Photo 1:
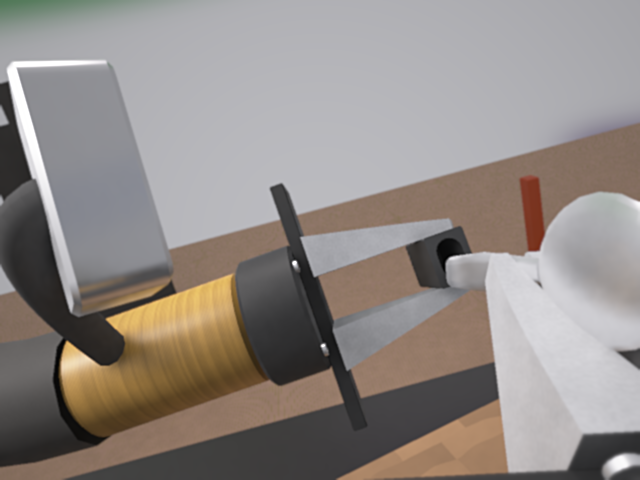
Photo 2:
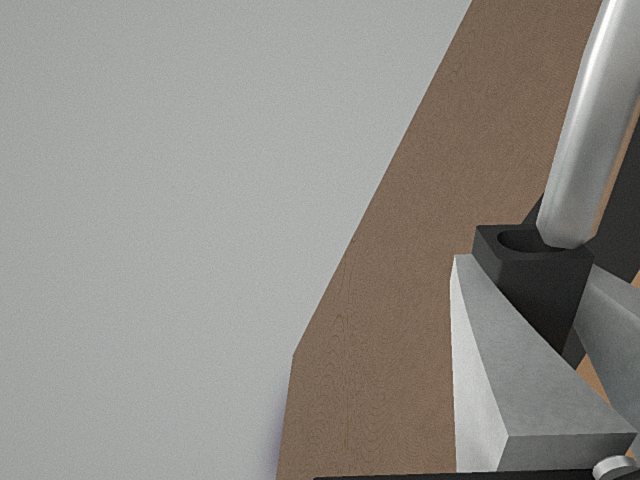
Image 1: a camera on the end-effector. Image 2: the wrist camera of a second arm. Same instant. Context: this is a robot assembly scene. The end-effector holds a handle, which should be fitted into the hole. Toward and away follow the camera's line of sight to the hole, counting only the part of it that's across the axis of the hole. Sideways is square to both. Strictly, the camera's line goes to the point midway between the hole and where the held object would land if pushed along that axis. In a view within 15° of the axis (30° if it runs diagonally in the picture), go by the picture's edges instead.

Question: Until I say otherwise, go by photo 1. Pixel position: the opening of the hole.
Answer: [451, 257]
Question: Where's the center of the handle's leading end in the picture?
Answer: [453, 272]
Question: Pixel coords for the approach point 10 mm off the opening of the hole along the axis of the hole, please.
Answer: [459, 255]
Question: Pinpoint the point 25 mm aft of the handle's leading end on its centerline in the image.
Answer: [470, 272]
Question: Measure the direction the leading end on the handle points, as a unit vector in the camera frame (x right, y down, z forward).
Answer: [0.04, 0.07, 1.00]
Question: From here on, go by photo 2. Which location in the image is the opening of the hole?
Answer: [532, 240]
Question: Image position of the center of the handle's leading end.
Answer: [560, 242]
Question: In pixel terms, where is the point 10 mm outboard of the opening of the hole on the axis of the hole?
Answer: [541, 202]
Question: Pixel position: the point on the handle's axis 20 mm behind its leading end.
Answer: [586, 162]
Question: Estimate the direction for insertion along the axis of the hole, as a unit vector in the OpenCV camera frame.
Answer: [0.01, 0.87, 0.50]
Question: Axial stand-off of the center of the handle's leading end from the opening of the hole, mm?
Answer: 0.3 mm
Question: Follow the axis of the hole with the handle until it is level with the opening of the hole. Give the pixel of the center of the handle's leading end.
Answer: [560, 243]
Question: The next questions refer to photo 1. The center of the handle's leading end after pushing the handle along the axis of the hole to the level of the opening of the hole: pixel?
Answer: [452, 272]
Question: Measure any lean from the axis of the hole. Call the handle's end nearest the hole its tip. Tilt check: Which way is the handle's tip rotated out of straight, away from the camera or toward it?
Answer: The tip is rotated 3° away from the camera.
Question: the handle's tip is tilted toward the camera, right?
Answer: no
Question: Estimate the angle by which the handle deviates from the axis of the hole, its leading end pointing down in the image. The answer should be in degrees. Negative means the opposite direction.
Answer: -1
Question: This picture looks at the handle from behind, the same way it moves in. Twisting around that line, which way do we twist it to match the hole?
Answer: Counterclockwise.
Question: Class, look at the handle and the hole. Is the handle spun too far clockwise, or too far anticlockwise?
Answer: clockwise
